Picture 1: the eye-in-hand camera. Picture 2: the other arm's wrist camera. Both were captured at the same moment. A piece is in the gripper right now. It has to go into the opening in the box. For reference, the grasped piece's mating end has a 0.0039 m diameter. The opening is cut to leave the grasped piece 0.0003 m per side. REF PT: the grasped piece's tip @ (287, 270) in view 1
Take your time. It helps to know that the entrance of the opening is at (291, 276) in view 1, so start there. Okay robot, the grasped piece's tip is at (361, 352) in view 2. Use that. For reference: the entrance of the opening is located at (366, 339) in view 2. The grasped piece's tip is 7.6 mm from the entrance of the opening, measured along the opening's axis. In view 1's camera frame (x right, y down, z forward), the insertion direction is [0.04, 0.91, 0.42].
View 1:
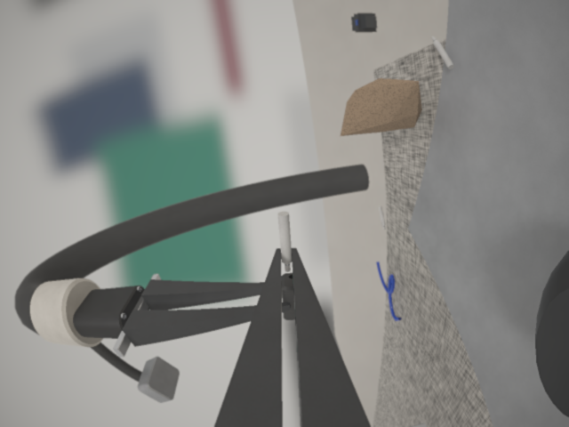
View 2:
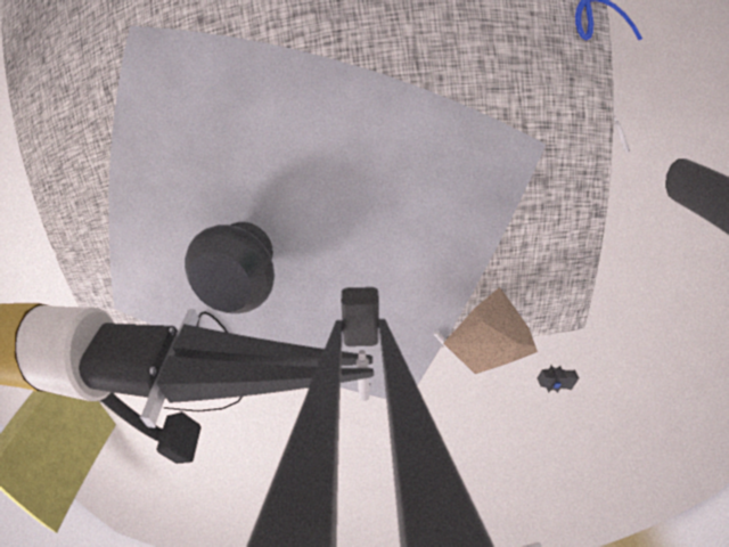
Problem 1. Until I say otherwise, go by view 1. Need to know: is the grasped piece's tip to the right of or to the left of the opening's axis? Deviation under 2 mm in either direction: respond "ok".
Left

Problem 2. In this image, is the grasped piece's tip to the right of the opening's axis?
No

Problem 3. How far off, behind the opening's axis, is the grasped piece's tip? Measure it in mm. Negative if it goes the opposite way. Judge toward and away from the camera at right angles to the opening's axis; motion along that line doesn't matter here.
-2.8

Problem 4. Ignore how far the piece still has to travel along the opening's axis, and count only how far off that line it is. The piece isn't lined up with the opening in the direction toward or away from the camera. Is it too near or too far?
Too near

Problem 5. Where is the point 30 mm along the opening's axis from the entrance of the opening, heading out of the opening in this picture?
(290, 239)

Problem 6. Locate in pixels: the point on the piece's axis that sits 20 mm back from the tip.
(285, 244)

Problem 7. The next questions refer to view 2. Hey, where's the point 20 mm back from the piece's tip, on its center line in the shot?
(363, 375)

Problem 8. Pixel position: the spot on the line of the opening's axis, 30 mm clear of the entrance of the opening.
(367, 373)

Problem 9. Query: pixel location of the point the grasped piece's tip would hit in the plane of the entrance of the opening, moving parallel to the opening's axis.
(361, 342)

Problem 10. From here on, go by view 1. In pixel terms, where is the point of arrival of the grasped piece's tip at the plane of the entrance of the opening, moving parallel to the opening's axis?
(288, 279)
